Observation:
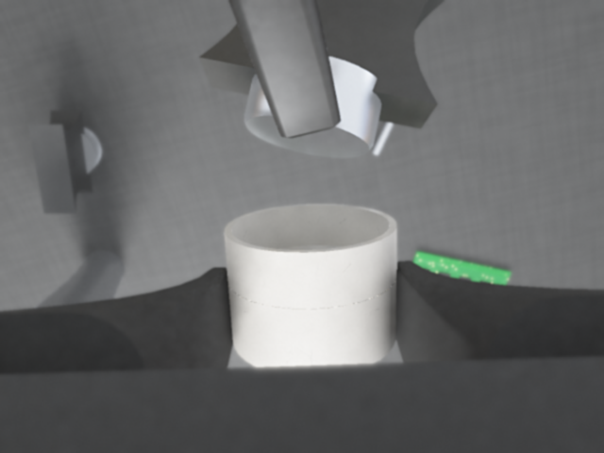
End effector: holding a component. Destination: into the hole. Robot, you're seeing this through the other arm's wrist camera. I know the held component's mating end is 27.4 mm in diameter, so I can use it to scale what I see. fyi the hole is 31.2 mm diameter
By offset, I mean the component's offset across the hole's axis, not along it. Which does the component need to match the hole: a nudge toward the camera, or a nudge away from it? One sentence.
It needs a nudge toward the camera.

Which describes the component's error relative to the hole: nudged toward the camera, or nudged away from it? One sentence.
It's nudged away from the camera.

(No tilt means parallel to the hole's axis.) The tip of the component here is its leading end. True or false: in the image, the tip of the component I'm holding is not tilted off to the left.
False

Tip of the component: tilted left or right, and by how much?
Left by 14°

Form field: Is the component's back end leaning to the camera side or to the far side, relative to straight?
The back end leans 24° to the far side.

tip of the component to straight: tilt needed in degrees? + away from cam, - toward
+24°

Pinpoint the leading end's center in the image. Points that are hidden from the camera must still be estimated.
[307, 138]

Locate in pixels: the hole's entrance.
[310, 224]

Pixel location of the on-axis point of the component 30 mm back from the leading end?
[335, 4]

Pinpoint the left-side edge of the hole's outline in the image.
[231, 227]

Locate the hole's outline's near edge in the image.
[311, 249]

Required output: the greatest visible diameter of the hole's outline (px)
158 px

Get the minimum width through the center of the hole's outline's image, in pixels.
44 px

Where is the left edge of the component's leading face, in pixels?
[246, 126]

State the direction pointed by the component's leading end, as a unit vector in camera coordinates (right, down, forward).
[-0.20, 0.97, -0.11]

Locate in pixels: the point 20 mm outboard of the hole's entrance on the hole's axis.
[306, 123]

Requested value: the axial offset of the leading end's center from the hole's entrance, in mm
15.7 mm

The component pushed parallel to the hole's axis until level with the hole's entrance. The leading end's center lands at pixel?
[310, 211]

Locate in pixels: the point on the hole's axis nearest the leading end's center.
[307, 145]
